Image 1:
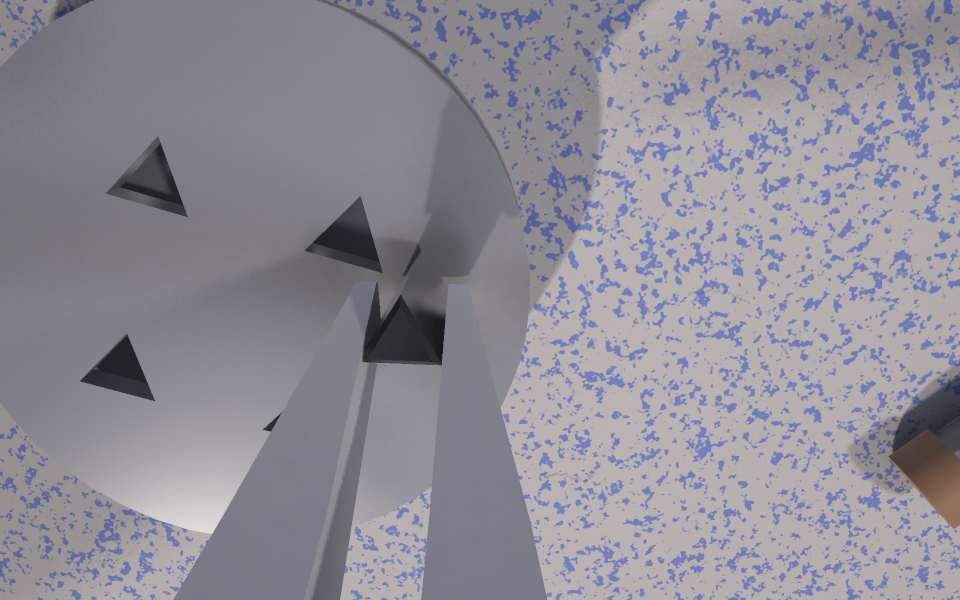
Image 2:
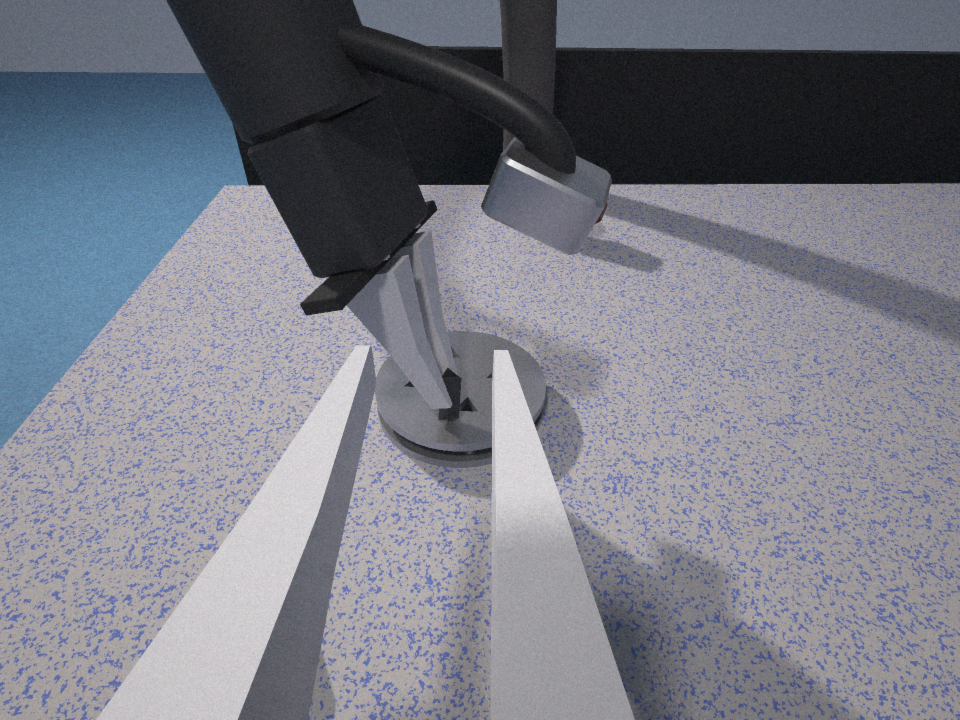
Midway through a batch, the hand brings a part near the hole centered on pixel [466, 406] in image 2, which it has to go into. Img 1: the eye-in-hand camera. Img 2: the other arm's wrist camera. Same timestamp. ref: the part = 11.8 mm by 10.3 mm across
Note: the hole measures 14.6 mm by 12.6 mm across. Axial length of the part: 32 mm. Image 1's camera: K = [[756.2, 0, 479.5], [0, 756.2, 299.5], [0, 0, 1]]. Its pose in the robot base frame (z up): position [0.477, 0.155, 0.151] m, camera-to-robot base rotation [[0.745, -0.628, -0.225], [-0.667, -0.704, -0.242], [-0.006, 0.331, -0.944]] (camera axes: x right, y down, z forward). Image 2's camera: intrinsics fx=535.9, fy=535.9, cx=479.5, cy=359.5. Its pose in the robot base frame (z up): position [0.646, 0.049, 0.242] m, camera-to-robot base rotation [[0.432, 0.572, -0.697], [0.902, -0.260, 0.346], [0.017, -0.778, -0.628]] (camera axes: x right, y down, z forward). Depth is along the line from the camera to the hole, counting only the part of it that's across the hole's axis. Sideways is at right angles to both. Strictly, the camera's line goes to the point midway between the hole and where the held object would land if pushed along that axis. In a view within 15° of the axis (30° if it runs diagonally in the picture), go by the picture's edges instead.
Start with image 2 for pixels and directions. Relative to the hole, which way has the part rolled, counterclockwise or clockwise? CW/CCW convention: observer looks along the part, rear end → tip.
counterclockwise
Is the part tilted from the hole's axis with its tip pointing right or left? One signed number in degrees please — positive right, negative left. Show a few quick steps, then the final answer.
Tip at x=447, y=416
30 mm back along its center line: x=449, y=376
If it were straight, that would be at x=446, y=376
The difference has a component of 2.9 px right
At about 1.85 px/mm, that's 2.9 / 1.85 = 1.6 mm
Its rear end leans asin(1.6 / 30) = 3° that way, so its tip points left
Final answer: -3
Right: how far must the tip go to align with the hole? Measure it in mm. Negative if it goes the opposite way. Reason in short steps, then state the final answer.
Tip at x=447, y=416, hole at x=466, y=406
Gap along the axis ≈ 2.1 mm
Pushed straight in, it lands at x=447, y=418
Its miss has a component of 18.9 px left
Scale that way ≈ 1.7 px/mm
Offset = 18.9 / 1.7 = 11.1 mm
Final answer: 11.1
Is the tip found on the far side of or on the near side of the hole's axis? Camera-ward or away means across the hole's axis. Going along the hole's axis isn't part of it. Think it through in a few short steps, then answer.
Image 2: tip at x=447, y=416, hole at x=466, y=406
Image 1: tip at x=423, y=282, hole at x=349, y=240
Let g be the gap along the axis, d the offset away from image 2's camera, and s the offset to the right in image 2
s ≈ -11.1 mm
In image 2 it looks -5.8 mm out along the axis: 0.72 g + 0.69 d + 0.02 s = -5.8
In image 1 it looks 15.0 mm across the axis (right is positive): -0.59 d - 0.81 s = 15.0
Solving: g = 2.0 mm, d = -10.2 mm
Final answer: near side
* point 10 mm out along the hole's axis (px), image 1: x=339, y=255
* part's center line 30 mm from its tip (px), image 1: x=401, y=338
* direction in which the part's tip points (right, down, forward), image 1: [0.03, -0.29, 0.96]
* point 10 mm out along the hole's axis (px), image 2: x=466, y=393
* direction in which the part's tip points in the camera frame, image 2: [-0.07, 0.78, 0.62]
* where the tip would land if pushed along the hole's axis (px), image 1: x=424, y=278
